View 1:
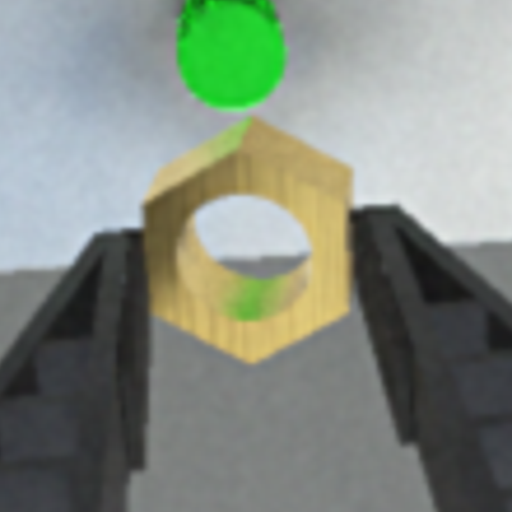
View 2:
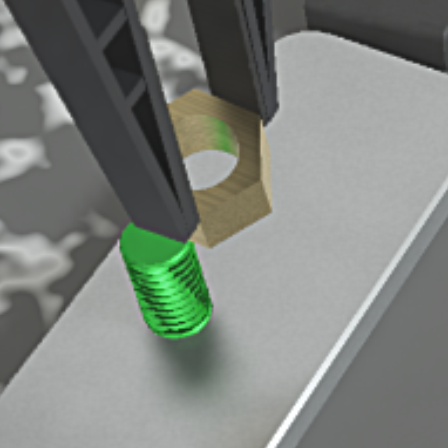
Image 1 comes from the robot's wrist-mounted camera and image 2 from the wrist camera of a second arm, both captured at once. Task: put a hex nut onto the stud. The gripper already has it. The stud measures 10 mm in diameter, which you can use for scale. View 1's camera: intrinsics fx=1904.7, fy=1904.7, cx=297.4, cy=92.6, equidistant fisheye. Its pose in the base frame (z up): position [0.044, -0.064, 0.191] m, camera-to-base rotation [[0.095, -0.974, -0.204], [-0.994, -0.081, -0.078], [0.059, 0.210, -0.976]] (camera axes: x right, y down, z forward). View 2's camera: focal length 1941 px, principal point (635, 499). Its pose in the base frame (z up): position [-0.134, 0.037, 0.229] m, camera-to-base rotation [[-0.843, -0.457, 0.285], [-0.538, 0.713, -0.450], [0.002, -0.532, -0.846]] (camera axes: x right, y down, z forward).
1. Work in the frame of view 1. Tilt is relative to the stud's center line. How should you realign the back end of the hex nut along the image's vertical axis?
Tilt it up

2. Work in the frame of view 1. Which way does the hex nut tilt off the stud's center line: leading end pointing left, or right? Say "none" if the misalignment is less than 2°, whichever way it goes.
right

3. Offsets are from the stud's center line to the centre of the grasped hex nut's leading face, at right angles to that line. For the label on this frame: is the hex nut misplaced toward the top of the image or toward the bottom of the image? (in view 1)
Bottom

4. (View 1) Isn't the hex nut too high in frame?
No

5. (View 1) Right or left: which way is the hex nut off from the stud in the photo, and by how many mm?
Right, 2 mm

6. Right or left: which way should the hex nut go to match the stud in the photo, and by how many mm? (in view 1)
Left, 2 mm
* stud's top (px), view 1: (232, 58)
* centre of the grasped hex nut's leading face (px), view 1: (258, 219)
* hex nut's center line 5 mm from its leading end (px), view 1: (250, 242)
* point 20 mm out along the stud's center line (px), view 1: (238, 107)
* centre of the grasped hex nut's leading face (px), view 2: (209, 186)
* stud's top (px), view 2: (154, 238)
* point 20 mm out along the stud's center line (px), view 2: (122, 136)
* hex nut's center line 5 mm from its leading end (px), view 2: (201, 166)
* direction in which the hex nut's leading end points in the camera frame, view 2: [-0.01, 0.35, 0.94]
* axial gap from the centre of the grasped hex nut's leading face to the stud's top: 14 mm
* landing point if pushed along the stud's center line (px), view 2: (228, 257)
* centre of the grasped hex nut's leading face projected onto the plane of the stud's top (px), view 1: (252, 175)

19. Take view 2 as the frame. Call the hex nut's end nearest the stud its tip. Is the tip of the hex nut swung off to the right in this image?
Yes.

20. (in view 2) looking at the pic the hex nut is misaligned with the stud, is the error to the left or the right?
to the right
